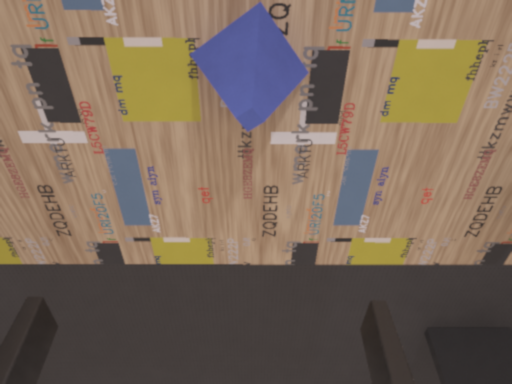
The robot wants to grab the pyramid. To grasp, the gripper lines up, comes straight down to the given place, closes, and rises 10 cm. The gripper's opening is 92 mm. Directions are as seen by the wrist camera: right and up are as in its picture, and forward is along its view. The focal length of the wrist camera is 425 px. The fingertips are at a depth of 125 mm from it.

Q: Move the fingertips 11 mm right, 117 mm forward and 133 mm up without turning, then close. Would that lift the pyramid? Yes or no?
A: No

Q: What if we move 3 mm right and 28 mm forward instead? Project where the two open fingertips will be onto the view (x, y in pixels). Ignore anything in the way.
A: (98, 290) and (354, 293)

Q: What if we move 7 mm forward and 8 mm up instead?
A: (62, 280) and (359, 283)
